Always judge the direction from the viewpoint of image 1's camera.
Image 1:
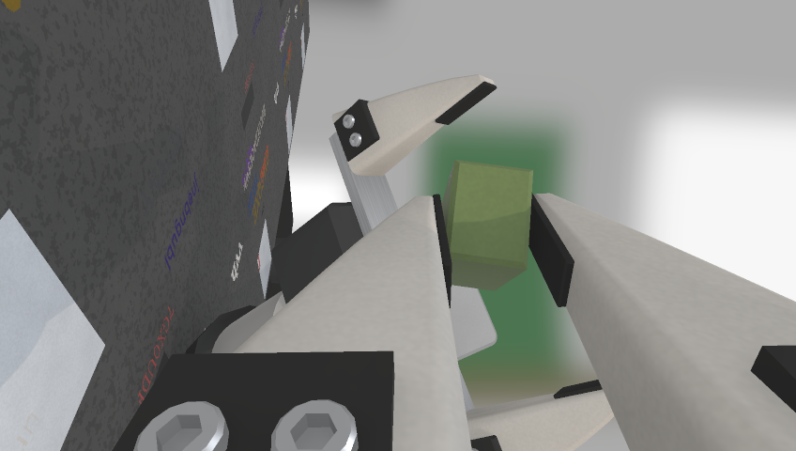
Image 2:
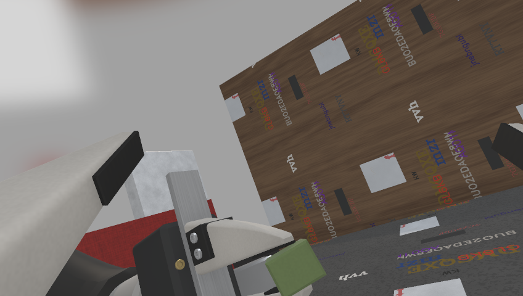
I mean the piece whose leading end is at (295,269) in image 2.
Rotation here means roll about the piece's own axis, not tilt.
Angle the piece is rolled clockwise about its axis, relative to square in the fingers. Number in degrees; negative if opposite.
9

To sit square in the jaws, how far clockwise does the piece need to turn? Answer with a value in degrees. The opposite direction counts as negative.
-9

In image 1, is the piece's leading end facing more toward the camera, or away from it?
away
